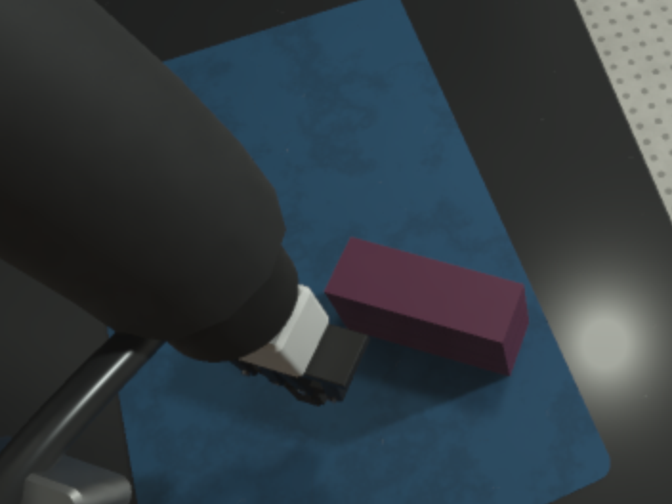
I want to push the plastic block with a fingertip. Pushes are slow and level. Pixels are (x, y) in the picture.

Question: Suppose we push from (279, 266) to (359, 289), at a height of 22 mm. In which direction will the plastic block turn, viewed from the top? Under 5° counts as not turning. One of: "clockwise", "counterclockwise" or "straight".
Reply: straight
